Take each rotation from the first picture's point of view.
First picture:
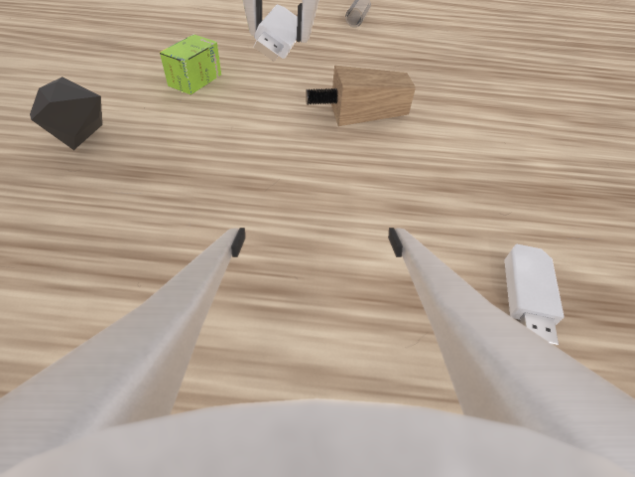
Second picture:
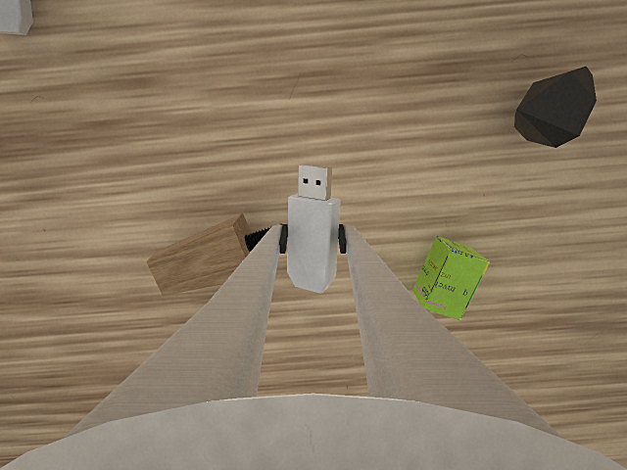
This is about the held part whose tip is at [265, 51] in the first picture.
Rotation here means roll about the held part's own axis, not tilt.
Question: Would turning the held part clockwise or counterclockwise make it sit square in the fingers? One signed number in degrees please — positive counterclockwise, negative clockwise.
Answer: 28.0
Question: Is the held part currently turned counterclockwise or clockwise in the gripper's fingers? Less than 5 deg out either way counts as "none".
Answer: Clockwise
